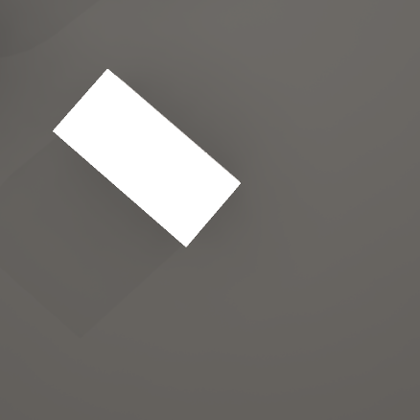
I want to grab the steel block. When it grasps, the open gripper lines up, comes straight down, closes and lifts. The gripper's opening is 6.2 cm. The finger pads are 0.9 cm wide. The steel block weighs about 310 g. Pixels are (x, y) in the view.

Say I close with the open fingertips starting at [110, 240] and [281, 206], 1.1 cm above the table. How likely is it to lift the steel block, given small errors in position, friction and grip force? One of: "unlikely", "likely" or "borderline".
unlikely
